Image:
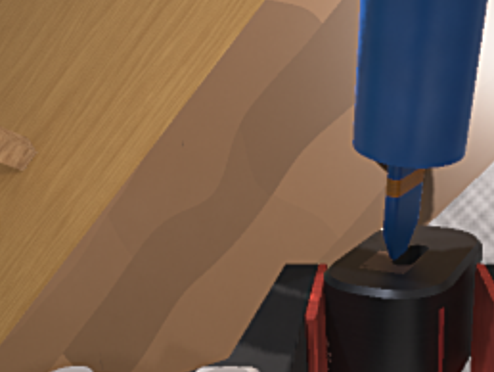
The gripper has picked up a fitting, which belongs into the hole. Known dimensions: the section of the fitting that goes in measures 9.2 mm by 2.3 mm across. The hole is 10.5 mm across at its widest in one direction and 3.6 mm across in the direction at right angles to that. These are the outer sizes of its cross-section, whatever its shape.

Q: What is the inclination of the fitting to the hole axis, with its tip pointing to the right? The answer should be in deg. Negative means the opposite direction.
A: -5
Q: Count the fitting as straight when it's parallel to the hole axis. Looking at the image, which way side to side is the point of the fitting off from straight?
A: Left
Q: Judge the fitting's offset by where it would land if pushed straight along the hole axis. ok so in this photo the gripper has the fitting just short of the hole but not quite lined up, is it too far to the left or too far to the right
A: too far to the left
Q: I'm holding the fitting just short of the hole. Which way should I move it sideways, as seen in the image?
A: Right.
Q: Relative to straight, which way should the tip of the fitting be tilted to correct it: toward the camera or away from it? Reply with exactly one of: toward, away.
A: toward
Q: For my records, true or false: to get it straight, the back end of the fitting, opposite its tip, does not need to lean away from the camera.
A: False
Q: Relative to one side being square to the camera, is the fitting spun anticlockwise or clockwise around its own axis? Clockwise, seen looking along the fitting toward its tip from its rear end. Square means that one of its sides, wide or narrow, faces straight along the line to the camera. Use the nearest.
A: clockwise
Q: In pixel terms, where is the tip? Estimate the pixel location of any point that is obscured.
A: (398, 253)
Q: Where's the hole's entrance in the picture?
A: (410, 254)
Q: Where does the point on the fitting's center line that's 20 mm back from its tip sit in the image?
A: (410, 132)
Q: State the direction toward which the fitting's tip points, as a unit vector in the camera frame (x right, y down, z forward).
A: [-0.07, 0.86, 0.51]
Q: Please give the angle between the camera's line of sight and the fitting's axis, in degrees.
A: 61
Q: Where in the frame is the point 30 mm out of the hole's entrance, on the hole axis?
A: (412, 57)
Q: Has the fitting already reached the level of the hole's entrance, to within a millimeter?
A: yes
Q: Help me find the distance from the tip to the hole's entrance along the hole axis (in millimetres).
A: 0.4
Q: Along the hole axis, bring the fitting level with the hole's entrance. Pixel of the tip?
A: (398, 256)
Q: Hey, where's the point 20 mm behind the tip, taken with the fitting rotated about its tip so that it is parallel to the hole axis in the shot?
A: (398, 126)
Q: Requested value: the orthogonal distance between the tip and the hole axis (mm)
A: 2.2
